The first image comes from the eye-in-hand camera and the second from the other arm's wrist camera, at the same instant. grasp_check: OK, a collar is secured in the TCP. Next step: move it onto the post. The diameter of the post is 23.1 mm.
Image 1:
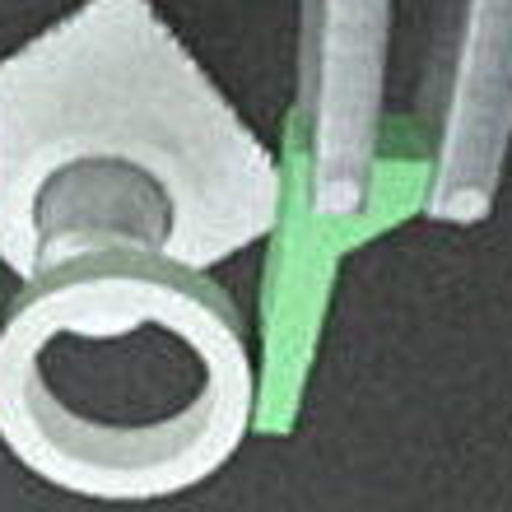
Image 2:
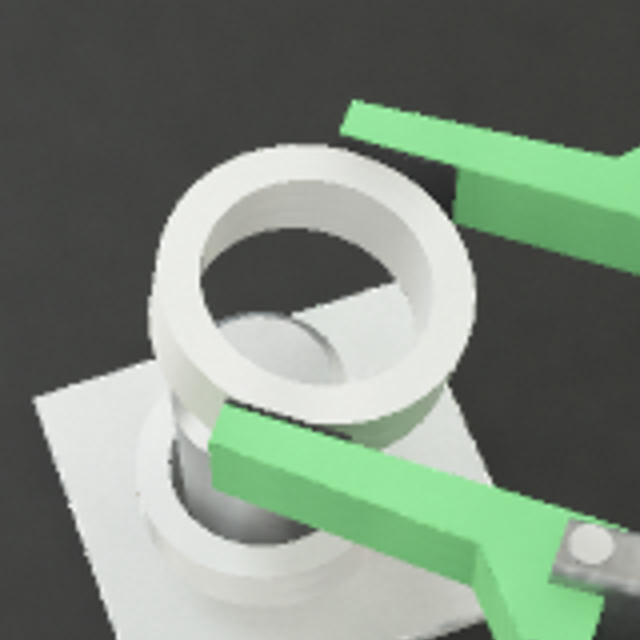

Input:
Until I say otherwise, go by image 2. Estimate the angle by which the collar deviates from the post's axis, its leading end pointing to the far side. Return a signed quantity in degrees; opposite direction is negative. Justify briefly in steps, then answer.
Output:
Leading end at (303, 325)
10 mm back along its center line: (317, 280)
If it were straight, that would be at (301, 277)
The difference has a component of 3.2 px to the near side
At about 7.54 px/mm, that's 3.2 / 7.54 = 0.4 mm
Its back end leans asin(0.4 / 10) = 2° that way, so its leading end points to the far side
=> +2

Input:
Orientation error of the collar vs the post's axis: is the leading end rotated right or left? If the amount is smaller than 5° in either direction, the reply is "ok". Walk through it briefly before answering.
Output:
Leading end at (303, 325)
10 mm back along its center line: (317, 280)
If it were straight, that would be at (301, 277)
The difference has a component of 15.9 px right
At about 8.94 px/mm, that's 15.9 / 8.94 = 1.8 mm
Its back end leans asin(1.8 / 10) = 10° that way, so its leading end points left
=> Left

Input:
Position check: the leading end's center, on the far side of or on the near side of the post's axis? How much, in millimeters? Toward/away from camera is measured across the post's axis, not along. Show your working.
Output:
Image 2: leading end at (303, 325), post at (257, 379)
Image 1: leading end at (123, 356), post at (96, 291)
Let g be the gap along the axis, d the offset away from image 2's camera, and s the offset to the right in image 2
s ≈ 6.0 mm
In image 2 it looks 5.8 mm out along the axis: 0.51 g + 0.86 d - 0.02 s = 5.8
In image 1 it looks 4.7 mm across the axis (right is positive): -0.9 d - 0.43 s = 4.7
Solving: g = 25.2 mm, d = -8.1 mm
=> Near side, 8.1 mm
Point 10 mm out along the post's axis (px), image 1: (93, 331)
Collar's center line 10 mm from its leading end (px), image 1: (119, 395)
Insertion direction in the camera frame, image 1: [0.06, -0.66, 0.75]
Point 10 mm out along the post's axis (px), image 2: (254, 338)
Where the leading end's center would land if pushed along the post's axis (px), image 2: (307, 430)
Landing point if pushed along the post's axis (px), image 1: (128, 252)

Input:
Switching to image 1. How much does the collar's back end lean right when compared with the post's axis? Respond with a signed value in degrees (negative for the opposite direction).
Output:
-2
